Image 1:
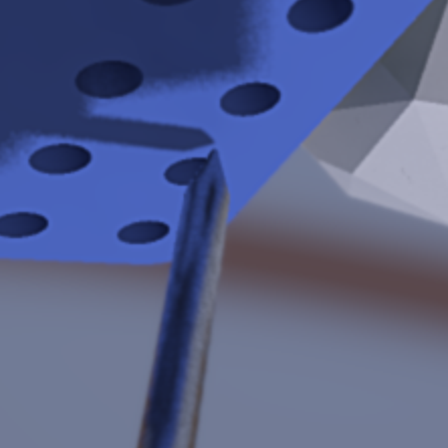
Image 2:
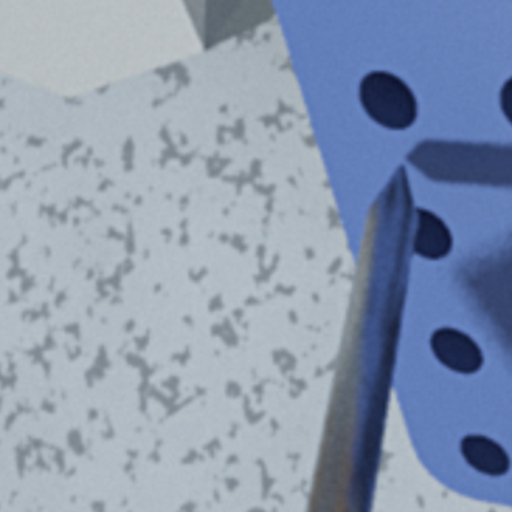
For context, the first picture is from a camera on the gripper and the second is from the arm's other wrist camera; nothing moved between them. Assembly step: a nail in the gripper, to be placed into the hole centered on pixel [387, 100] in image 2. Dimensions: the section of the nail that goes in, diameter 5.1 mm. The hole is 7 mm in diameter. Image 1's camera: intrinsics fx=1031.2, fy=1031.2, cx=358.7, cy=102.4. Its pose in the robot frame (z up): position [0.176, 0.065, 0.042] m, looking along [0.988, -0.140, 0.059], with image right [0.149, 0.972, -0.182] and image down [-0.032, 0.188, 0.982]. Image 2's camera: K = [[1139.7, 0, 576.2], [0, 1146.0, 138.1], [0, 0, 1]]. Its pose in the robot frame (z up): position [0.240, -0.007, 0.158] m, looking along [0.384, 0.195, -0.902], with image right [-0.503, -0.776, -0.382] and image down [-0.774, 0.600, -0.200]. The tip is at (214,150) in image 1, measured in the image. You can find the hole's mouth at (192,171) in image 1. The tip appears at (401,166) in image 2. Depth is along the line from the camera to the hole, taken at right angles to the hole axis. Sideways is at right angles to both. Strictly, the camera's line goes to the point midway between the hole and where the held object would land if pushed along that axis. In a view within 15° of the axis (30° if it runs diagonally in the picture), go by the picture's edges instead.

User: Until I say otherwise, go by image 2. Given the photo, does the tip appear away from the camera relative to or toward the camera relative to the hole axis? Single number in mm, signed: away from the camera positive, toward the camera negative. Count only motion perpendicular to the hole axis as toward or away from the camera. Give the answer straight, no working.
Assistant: 4.2
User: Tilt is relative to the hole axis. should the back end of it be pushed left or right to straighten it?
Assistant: left
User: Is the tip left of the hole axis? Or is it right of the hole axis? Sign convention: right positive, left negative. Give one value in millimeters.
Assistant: 5.8
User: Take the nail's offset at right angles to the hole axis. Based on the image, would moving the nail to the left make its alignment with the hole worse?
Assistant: No
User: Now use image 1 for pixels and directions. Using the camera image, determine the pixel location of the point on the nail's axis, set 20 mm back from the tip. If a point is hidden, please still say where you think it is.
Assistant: (193,281)
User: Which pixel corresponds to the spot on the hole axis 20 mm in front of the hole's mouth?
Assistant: (213,325)
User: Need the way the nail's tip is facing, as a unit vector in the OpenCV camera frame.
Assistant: [0.00, -0.63, 0.78]
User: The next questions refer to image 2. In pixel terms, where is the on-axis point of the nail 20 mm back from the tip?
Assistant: (375,310)
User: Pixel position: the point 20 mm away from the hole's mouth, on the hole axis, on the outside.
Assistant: (276,207)
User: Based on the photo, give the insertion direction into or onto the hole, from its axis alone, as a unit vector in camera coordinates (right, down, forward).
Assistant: [0.36, -0.50, 0.79]
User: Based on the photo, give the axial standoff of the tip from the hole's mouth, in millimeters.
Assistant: 1.3 mm
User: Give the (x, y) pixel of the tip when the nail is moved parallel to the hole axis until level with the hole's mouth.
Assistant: (407,160)
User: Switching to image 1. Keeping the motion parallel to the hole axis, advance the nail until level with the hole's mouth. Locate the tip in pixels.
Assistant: (213,141)
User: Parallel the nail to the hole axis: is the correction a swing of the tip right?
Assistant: no
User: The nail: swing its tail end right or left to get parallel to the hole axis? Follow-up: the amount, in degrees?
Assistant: right, 12°
